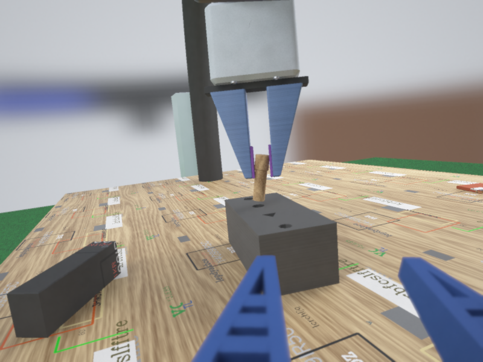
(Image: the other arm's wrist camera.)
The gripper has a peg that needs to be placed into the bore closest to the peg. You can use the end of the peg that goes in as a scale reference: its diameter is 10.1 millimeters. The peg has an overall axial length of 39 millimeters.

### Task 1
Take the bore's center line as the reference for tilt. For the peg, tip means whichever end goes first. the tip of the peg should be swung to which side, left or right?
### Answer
right
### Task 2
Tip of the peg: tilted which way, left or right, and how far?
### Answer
10° to the left
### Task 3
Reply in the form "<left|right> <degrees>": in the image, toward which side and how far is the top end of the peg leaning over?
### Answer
right 10
